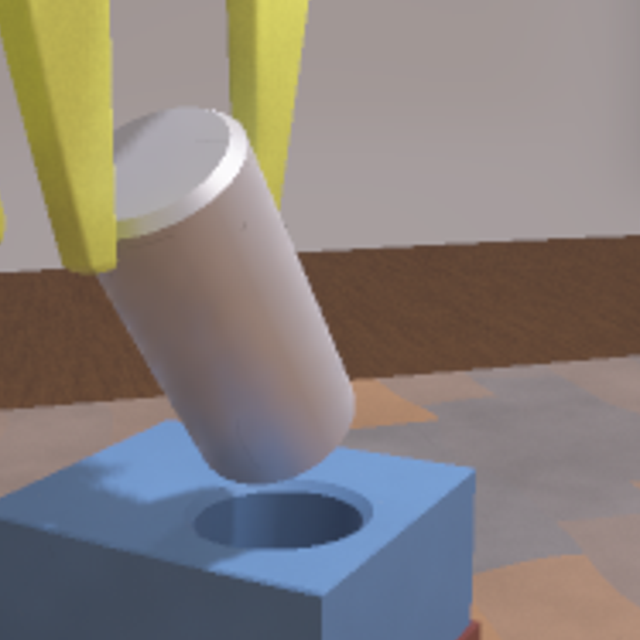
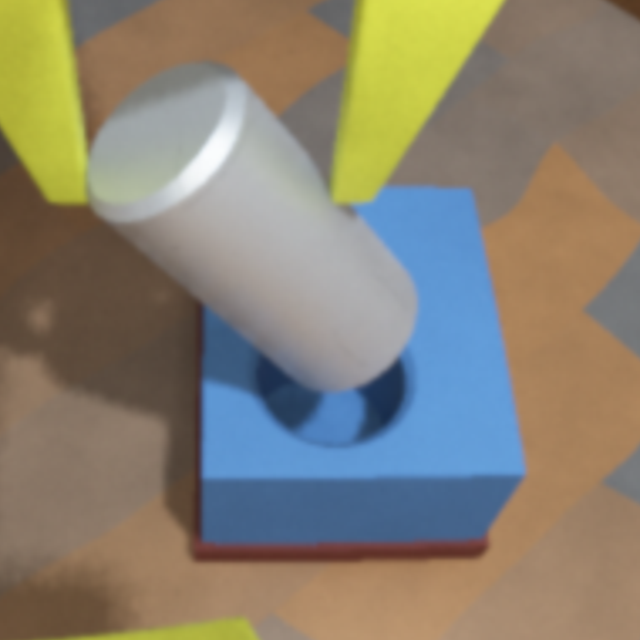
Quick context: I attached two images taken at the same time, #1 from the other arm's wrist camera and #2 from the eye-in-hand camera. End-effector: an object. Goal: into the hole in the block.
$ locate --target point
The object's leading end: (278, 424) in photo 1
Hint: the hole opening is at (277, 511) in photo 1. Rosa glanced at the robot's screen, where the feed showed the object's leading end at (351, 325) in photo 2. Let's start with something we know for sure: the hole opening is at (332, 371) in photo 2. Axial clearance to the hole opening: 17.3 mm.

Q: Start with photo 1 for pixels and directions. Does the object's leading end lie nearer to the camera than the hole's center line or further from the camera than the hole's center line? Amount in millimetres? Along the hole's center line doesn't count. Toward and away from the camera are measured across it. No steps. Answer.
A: Further, 1.7 mm

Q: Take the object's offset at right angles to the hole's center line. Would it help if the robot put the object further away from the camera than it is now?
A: No

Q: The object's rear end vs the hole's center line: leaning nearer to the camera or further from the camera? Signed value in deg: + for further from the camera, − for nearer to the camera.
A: -30.9

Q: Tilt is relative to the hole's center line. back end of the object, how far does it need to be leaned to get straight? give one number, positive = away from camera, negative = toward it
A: +30.9°

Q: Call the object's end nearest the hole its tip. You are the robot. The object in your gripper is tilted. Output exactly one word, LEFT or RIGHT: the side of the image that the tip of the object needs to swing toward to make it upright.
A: LEFT

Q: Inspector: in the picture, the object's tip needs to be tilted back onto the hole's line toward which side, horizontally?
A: Left

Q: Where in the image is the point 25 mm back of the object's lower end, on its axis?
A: (234, 336)

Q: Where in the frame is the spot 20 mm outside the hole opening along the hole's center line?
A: (274, 414)

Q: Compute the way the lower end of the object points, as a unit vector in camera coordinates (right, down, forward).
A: [0.29, 0.66, 0.70]

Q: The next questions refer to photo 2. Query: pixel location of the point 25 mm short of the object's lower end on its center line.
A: (288, 262)

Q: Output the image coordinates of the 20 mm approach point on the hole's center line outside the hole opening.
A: (344, 319)

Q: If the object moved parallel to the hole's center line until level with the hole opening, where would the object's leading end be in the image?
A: (340, 370)

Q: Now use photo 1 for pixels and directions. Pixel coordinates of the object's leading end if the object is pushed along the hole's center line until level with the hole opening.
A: (281, 508)

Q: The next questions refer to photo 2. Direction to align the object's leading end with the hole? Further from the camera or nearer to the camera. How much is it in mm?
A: Nearer, 0.8 mm
